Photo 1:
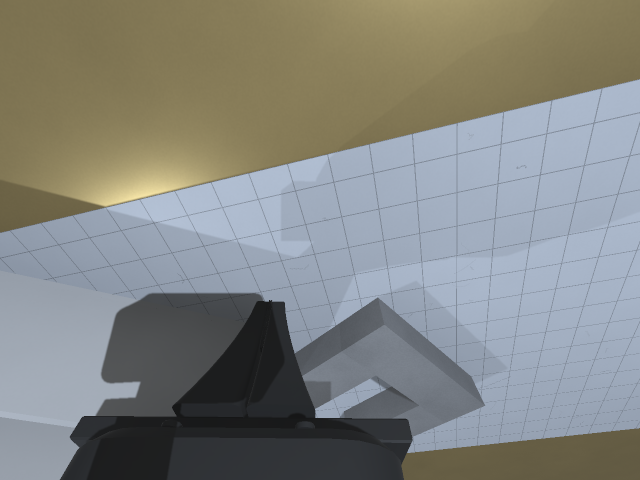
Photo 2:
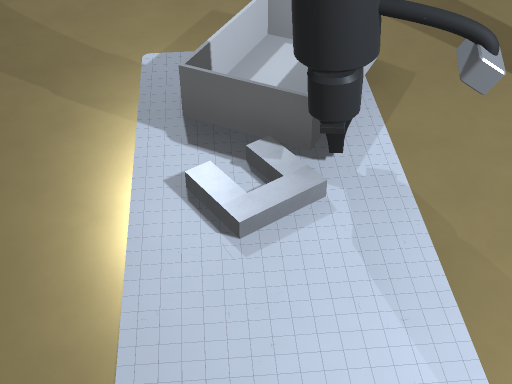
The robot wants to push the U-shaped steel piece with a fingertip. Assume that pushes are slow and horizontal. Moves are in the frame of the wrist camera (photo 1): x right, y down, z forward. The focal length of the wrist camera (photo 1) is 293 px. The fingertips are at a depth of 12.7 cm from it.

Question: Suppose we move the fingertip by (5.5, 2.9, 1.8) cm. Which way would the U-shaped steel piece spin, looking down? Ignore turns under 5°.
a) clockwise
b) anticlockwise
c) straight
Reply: a

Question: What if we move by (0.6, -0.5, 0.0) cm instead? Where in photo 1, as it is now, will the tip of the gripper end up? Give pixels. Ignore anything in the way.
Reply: (285, 298)
